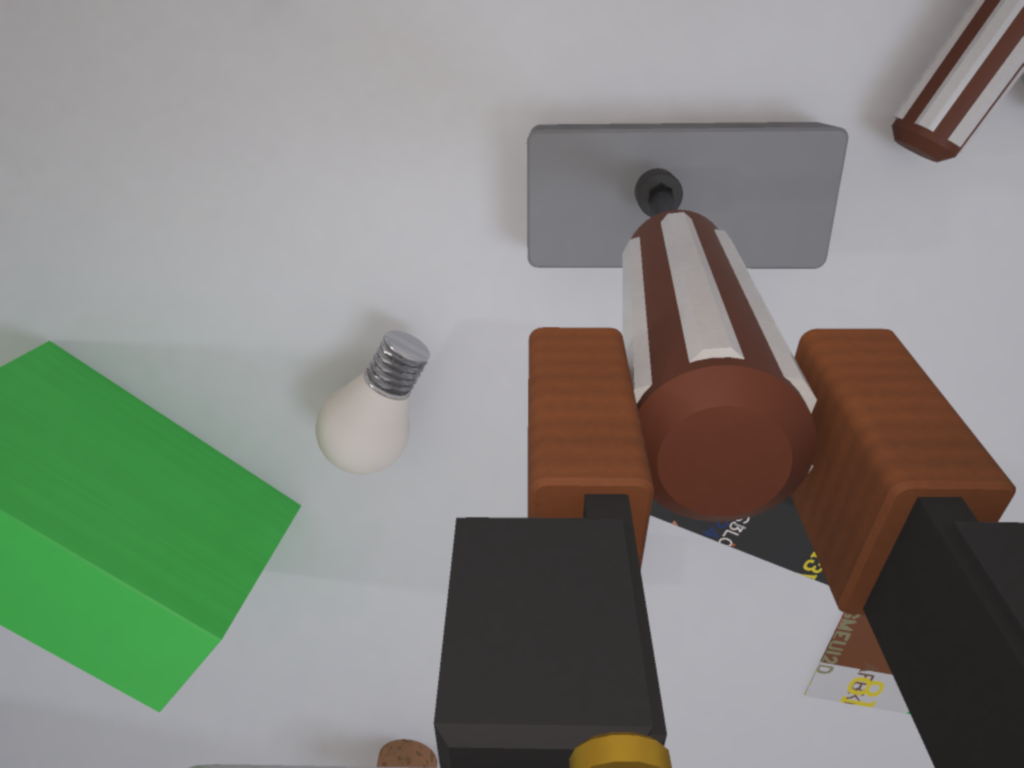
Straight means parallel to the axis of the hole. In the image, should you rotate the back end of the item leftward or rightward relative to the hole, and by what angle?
Rightward, 4.2°
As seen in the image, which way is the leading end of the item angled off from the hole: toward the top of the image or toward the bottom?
top
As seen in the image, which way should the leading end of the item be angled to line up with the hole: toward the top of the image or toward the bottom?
bottom
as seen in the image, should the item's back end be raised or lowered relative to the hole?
it should be raised.
